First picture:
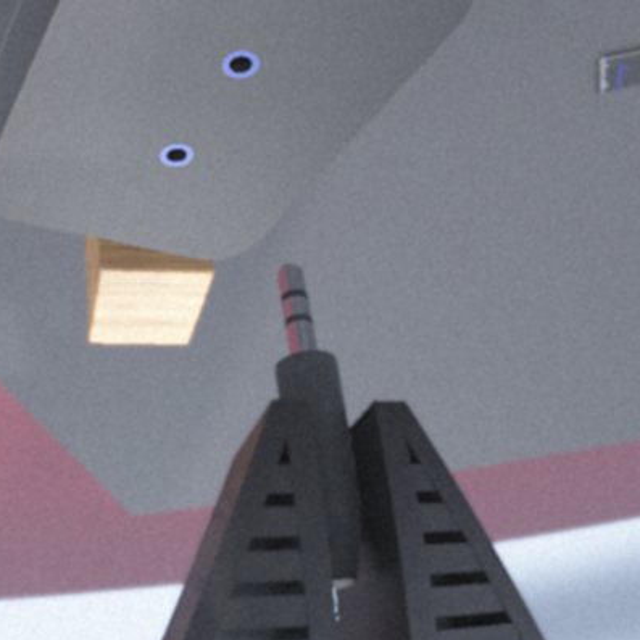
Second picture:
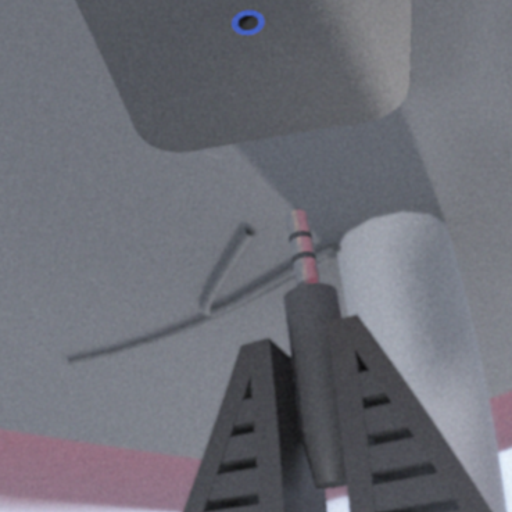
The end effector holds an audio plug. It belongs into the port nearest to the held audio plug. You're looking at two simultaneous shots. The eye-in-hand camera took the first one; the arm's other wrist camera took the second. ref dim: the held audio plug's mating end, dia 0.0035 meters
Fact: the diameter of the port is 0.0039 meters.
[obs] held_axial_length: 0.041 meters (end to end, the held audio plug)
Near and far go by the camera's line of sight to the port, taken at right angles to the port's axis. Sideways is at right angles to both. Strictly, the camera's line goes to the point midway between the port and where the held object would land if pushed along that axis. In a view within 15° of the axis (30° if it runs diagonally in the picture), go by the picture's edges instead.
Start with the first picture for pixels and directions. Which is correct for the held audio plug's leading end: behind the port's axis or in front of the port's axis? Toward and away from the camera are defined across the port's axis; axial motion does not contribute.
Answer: in front
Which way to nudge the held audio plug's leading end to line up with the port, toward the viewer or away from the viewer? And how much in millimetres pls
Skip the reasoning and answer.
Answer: 2.1 mm away
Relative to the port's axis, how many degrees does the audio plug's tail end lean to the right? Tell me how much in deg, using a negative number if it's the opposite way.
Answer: 0
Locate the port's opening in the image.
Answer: [240, 64]
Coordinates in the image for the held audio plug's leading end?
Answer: [289, 269]
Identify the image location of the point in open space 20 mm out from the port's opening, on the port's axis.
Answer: [261, 153]
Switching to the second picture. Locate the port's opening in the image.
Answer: [248, 22]
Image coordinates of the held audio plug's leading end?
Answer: [295, 213]
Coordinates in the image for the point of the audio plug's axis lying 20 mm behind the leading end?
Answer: [316, 334]
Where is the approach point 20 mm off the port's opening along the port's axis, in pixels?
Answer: [266, 99]
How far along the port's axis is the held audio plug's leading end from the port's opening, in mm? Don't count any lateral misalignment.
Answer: 42.0 mm
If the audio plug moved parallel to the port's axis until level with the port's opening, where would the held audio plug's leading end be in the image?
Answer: [254, 29]
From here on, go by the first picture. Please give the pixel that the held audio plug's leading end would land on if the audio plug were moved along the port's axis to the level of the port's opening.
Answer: [241, 54]
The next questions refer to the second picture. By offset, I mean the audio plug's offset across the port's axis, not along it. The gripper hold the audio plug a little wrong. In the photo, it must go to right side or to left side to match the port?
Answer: Left side
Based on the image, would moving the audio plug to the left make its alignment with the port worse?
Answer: No
